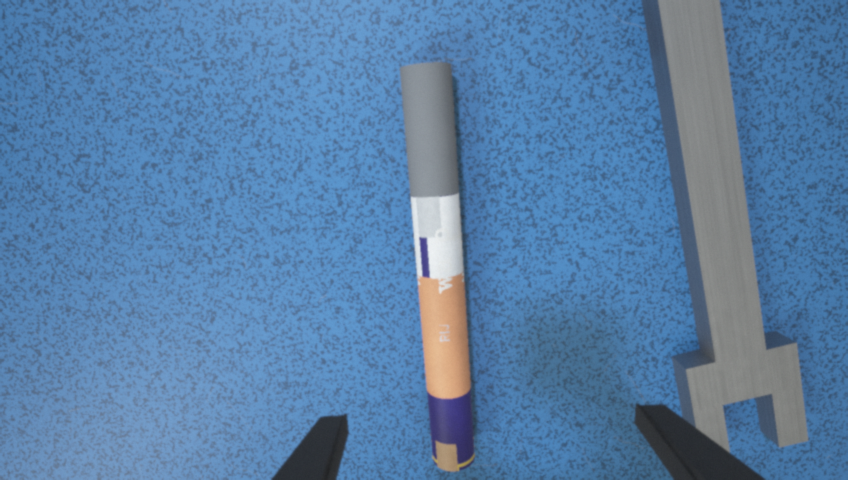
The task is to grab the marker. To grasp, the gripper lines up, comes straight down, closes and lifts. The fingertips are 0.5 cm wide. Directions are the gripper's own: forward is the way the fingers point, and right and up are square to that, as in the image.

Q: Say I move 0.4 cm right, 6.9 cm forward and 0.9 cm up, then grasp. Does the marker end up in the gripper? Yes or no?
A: Yes

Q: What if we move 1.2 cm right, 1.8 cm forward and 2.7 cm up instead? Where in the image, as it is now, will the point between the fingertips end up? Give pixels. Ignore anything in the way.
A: (529, 265)

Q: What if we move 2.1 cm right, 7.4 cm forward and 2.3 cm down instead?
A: (524, 353)

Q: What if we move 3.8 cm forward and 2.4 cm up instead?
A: (471, 256)
